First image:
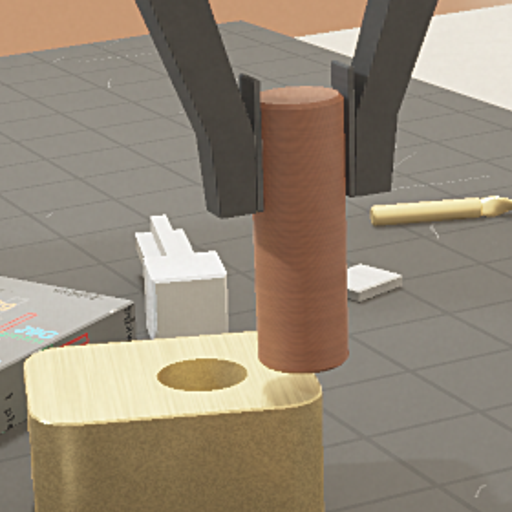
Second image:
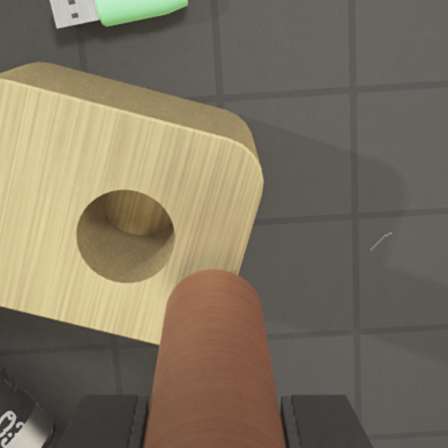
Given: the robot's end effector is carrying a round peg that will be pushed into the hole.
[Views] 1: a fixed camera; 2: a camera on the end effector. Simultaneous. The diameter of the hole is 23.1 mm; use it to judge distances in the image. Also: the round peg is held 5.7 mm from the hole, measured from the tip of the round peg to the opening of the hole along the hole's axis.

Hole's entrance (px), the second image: (125, 237)
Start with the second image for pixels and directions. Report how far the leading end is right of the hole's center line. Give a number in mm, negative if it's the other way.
22.9
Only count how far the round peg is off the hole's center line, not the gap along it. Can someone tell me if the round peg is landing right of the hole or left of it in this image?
It's landing right of it.
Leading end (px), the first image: (303, 360)
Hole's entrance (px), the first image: (202, 374)
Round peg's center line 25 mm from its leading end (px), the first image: (300, 263)
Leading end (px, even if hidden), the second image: (213, 312)
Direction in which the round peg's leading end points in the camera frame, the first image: [0.08, 0.94, 0.34]
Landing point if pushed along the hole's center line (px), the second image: (213, 301)
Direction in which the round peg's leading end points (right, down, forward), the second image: [0.00, -0.20, 0.98]
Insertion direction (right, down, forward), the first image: [0.07, 0.93, 0.37]
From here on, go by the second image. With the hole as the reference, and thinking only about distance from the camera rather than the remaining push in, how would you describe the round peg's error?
Further from the camera than the target
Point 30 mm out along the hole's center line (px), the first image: (197, 262)
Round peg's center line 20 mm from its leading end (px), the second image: (213, 356)
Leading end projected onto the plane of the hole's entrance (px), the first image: (303, 381)
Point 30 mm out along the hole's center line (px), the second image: (104, 292)
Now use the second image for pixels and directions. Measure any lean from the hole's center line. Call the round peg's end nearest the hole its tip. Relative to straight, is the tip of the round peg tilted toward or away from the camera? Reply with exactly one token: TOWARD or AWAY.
AWAY
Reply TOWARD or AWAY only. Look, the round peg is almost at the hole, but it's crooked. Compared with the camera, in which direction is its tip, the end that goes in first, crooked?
AWAY
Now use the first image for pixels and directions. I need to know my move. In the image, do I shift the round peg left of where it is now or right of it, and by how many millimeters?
Left of it, 25.3 mm
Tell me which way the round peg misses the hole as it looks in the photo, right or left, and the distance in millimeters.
Right, 25.3 millimeters
